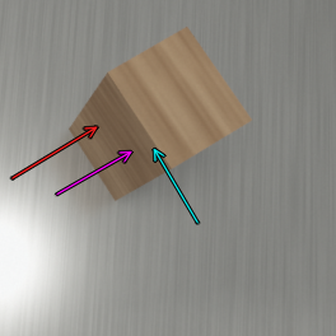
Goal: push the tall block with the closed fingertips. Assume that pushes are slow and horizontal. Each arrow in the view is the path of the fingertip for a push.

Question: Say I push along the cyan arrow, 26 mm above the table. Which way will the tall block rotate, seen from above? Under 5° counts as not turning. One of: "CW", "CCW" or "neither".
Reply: neither
